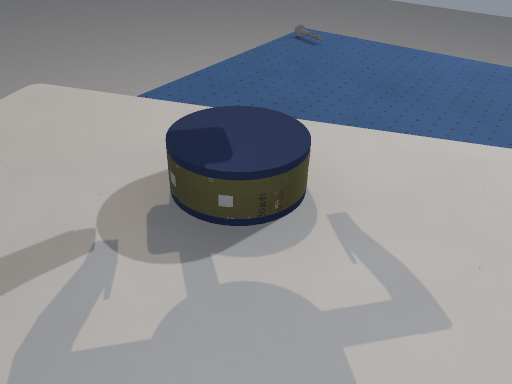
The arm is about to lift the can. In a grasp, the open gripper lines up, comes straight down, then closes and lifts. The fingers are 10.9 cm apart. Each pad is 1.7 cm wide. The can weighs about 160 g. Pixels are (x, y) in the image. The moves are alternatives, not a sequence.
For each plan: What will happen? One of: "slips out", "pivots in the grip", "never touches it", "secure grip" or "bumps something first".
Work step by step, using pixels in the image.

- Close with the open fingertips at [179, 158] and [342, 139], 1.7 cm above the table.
Way in: a finger hits the can at [178, 138].
Answer: bumps something first

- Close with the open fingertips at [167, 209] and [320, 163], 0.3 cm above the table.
Way in: clear.
The fingers overlap it by 3.2 cm from their tips.
Width at the pads: 8.4 cm
Once gripped, the pads press on it head-on.
Weight: about 160 g
Center of mass: [238, 160], 0.7 cm horizontally from the middle of where it's gripped
The pads can hold that.
Answer: secure grip
